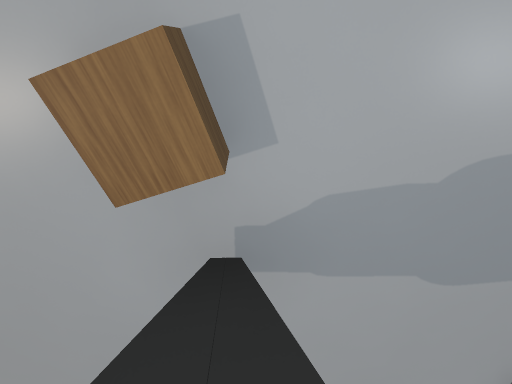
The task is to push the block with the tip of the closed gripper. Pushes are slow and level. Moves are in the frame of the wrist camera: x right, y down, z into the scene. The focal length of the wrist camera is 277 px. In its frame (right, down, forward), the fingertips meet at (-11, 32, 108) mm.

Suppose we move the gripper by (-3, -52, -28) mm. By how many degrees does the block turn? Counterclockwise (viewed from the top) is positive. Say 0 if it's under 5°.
37
